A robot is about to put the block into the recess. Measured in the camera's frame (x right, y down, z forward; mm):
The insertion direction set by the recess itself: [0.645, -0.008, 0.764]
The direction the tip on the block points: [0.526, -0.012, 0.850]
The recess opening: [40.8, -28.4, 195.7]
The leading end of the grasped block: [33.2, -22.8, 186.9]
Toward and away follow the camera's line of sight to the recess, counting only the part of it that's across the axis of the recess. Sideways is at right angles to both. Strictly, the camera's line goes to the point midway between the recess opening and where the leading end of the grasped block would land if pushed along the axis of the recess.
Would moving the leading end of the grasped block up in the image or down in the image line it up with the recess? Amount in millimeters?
Up, 5 mm
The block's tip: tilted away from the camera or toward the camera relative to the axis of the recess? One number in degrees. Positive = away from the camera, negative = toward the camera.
8
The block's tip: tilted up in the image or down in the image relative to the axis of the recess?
Down
